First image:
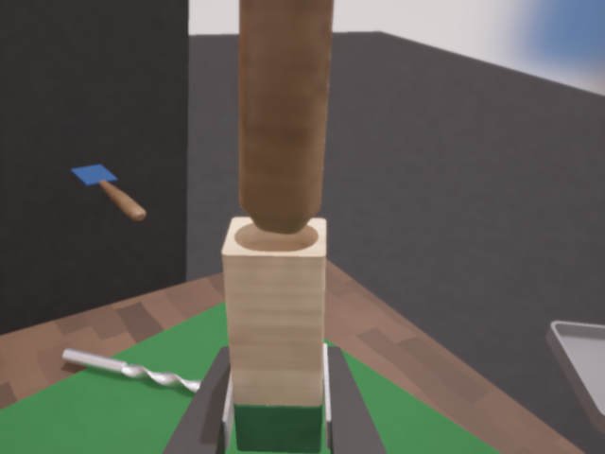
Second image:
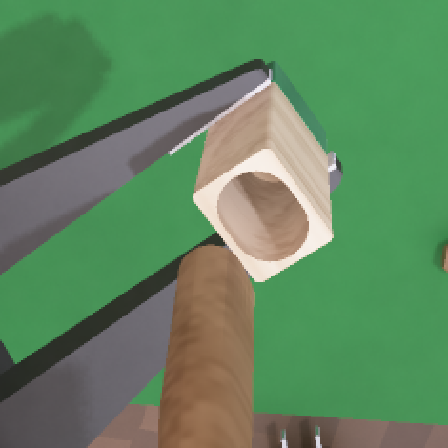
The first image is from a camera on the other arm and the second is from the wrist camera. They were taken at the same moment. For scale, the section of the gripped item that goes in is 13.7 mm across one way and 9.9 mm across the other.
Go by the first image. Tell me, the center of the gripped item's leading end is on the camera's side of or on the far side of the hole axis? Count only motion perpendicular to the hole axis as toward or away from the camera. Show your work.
The first image: leading end at x=279, y=225, hole at x=276, y=235
The second image: leading end at x=217, y=272, hole at x=263, y=217
Let g be the gap along the axis, d the offset away from the first image's camera, and s the offset to the right in the first image
s ≈ 0.5 mm
In the first image it looks 1.8 mm out along the axis: 0.88 g + 0.48 d = 1.8
In the second image it looks 9.0 mm out along the axis: 0.39 g - 0.63 d + 0.67 s = 9.0
Solving: g = 7.1 mm, d = -9.3 mm
Answer: camera's side
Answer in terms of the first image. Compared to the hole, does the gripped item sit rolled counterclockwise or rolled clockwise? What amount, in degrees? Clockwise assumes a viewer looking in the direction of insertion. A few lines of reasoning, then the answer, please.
Across its leading end, its midline runs from x=256, y=221 to x=302, y=228
Matched to the hole, that would run from x=255, y=223 to x=303, y=226
So it's rolled about 12° clockwise
Answer: clockwise, 12 deg
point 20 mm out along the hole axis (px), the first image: x=274, y=134
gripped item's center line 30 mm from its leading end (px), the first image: x=285, y=43
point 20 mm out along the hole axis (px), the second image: x=258, y=272
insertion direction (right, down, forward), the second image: [0.04, -0.39, 0.92]
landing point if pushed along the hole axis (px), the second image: x=220, y=252
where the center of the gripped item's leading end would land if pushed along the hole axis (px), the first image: x=280, y=260
